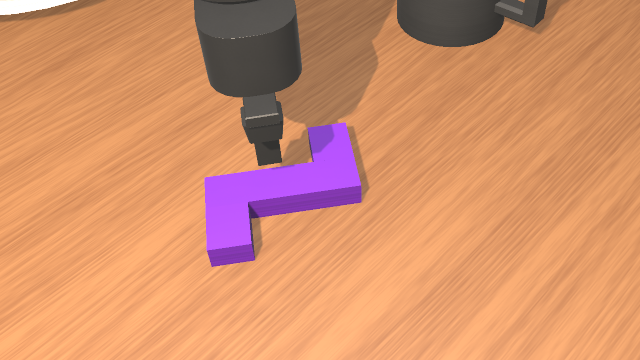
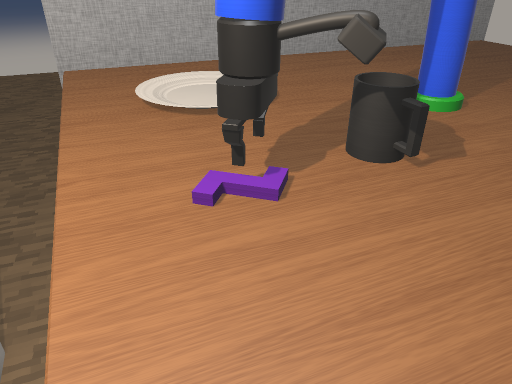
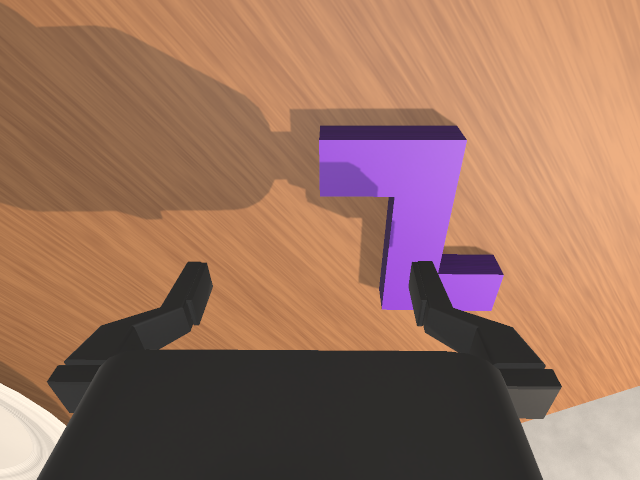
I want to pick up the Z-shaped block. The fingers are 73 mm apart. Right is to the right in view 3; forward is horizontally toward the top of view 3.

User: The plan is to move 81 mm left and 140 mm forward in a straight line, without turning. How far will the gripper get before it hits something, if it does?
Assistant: About 95 mm
